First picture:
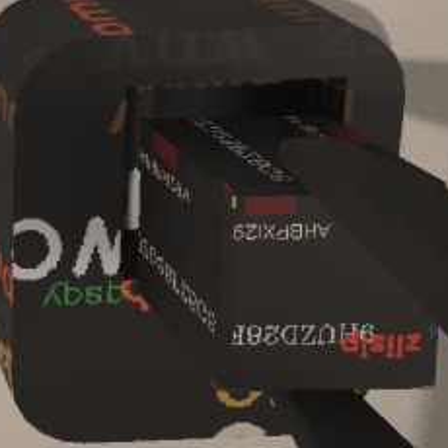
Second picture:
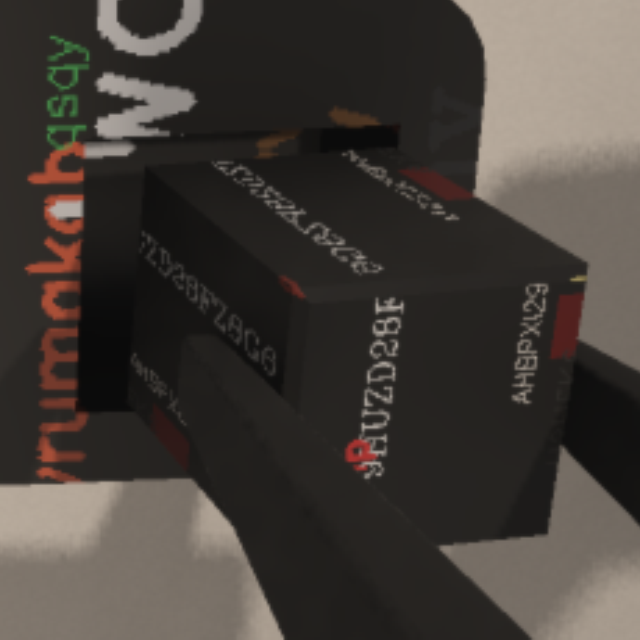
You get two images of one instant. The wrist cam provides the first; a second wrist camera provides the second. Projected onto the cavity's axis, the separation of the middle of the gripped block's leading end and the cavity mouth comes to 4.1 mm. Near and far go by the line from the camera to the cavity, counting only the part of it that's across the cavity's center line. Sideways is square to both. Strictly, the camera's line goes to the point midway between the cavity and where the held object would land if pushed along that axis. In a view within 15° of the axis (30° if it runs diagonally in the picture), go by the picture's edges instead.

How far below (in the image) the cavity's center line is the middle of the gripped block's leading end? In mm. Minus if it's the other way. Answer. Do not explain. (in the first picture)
2.3
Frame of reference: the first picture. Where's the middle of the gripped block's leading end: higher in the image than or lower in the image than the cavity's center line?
lower
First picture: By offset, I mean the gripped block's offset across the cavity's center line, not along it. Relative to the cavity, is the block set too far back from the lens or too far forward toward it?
Too far forward toward the lens, 1.5 mm.
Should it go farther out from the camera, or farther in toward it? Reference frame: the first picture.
Farther out from the camera, 1.5 mm.
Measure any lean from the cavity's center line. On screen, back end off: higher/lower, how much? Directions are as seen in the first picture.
Higher, 4°
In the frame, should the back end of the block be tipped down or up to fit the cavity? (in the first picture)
down
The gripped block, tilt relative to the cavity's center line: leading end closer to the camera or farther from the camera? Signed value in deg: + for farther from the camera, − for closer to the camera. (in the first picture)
4
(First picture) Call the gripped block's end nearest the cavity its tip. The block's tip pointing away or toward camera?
away
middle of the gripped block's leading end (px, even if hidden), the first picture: (226, 201)
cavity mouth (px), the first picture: (230, 181)
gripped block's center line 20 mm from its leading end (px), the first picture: (327, 285)
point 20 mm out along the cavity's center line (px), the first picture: (326, 275)
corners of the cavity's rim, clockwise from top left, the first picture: (126, 87), (347, 76), (329, 271), (118, 280)
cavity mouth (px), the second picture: (233, 272)
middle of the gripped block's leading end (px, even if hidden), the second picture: (253, 271)
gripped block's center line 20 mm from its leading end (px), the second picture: (419, 411)
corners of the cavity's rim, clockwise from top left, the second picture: (84, 138), (400, 124), (375, 401), (75, 413)
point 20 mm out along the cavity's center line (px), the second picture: (363, 408)
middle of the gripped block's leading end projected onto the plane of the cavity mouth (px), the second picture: (230, 248)
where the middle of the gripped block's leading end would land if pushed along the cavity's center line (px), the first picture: (210, 185)
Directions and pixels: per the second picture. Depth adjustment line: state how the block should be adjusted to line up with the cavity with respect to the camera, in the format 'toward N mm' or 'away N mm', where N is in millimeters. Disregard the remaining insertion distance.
away 2.3 mm
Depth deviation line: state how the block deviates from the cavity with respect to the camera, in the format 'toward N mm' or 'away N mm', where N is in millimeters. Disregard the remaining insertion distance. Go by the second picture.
toward 2.3 mm
